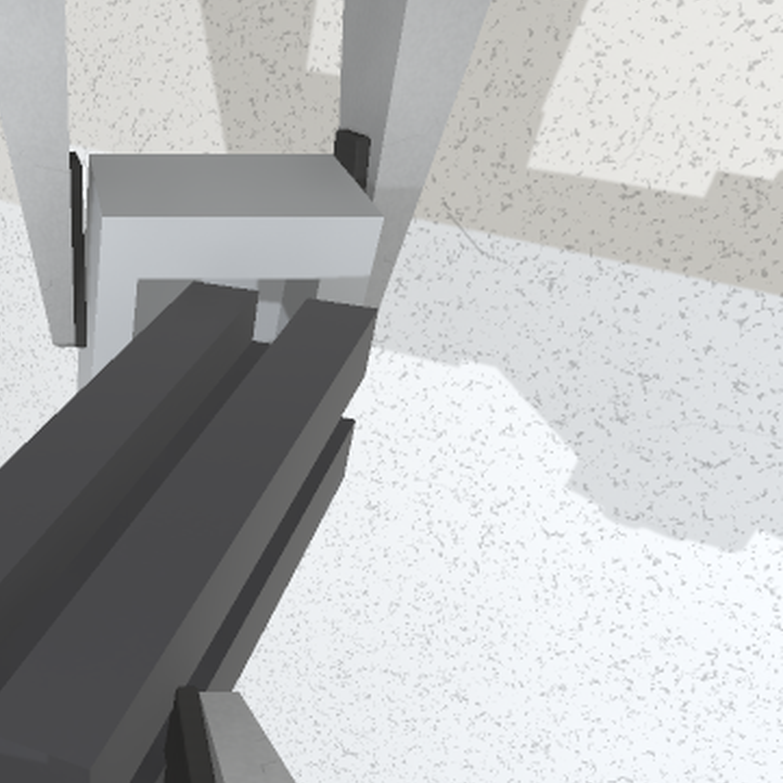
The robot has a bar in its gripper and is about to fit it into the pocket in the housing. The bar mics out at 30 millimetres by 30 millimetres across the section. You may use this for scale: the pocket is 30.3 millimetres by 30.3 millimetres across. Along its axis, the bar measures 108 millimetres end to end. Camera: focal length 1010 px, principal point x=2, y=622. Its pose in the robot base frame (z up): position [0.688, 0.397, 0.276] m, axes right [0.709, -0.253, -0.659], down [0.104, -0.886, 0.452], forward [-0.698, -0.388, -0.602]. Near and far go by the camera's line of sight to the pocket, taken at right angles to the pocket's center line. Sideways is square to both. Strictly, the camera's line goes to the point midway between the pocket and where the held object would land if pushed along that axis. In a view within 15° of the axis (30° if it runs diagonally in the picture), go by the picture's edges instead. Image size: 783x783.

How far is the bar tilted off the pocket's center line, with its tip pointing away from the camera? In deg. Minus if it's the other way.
15

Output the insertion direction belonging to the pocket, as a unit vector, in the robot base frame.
[-0.59, 0.29, -0.75]

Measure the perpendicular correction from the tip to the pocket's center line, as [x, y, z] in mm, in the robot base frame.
[-5.8, 1.4, 5.1]

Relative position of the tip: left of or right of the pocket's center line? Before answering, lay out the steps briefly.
Tip at x=270, y=381, pocket at x=216, y=363
Gap along the axis ≈ 7.8 mm
Pushed straight in, it lands at x=261, y=360
Its miss has a component of 43.5 px right
Scale that way ≈ 5.97 px/mm
Offset = 43.5 / 5.97 = 7.3 mm
Final answer: right

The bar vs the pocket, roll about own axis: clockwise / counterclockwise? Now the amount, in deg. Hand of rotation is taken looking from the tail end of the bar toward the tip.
2 degrees counterclockwise

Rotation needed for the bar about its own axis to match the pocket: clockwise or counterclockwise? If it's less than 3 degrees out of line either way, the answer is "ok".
ok

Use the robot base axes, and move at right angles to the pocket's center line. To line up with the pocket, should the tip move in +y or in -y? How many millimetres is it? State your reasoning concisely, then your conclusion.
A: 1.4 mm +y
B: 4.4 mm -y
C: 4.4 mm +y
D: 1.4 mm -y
Move right ≈ -7.3 mm, along [0.80, 0.19, -0.56]
Move away from the camera ≈ -3.0 mm, along [-0.02, -0.94, -0.34]
y: -7.3 × 0.19 + -3.0 × -0.94 = 1.4 mm
Final answer: A

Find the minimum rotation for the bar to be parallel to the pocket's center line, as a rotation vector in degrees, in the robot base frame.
[12, 26, 1]

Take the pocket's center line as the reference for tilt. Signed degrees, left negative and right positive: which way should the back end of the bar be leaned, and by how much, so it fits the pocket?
+24°

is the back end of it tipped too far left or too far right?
left

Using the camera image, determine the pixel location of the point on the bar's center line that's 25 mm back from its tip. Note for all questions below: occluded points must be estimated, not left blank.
x=222, y=446

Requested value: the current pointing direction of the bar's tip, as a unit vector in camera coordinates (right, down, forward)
[0.47, -0.56, 0.68]

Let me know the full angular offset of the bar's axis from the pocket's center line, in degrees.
28
